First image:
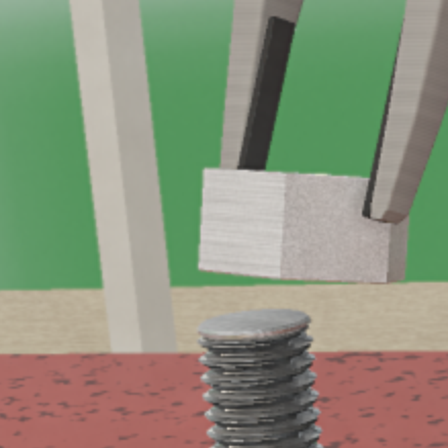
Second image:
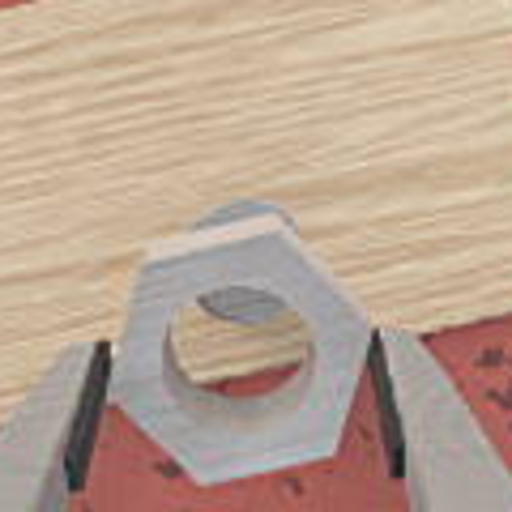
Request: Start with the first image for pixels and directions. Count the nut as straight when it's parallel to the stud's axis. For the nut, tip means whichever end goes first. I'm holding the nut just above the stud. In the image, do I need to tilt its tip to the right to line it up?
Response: Yes

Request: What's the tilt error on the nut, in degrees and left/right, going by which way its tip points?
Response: 9° left

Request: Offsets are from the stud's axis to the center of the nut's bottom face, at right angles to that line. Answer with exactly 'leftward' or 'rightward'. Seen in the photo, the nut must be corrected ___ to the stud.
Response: leftward

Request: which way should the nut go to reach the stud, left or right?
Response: left

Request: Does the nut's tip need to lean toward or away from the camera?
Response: It needs to lean away from the camera.

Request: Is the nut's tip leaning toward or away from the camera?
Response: It's leaning toward the camera.

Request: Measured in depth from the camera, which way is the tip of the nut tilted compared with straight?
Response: Toward the camera

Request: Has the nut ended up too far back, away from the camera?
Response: Yes

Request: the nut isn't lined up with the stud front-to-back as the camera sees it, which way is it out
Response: back, away from the camera
